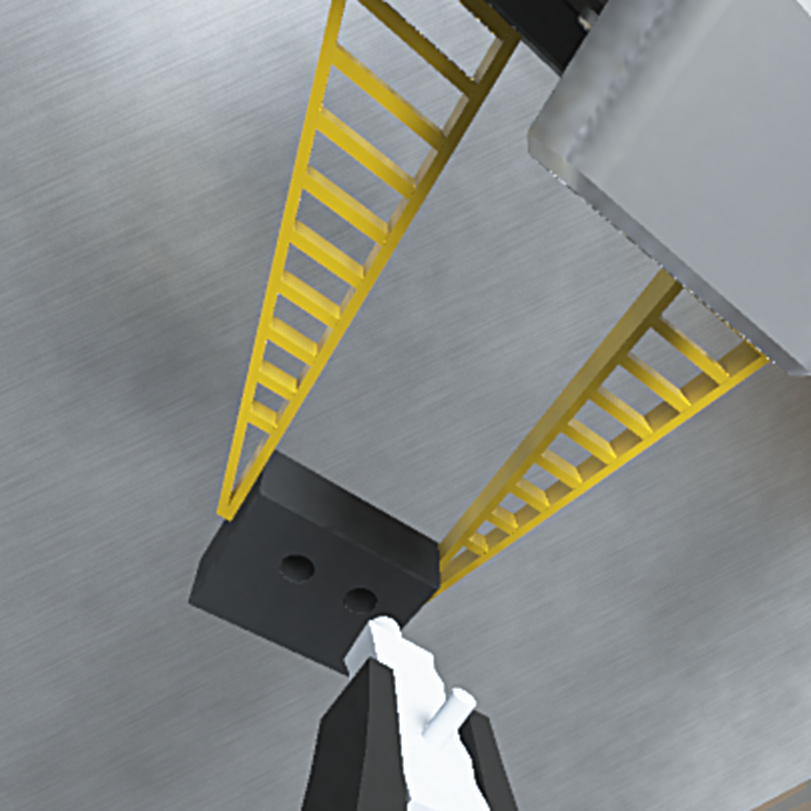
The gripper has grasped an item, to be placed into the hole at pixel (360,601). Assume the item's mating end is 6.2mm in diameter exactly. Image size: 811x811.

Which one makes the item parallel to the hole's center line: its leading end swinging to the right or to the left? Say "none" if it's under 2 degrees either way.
right
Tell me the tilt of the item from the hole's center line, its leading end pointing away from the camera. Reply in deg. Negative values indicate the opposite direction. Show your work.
If it were straight, the item would be seen about 43° from end-on
It's seen about 25° from end-on
Its tail end leans 43 - 25 = 18° nearer to the camera, so its leading end points further from the camera
Answer: 18
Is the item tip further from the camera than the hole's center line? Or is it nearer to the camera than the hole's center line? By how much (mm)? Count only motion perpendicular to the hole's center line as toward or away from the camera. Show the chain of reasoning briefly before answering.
Leading end at (381, 632), hole at (360, 601)
Gap along the axis ≈ 24.0 mm
Pushed straight in, it lands at (384, 550)
Its miss has a component of 52.0 px nearer to the camera
Scale that way ≈ 3.82 px/mm
Offset = 52.0 / 3.82 = 13.6 mm
Answer: nearer, 13.6 mm
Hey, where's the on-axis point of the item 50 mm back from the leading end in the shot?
(425, 799)
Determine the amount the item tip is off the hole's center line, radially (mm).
14.3 mm
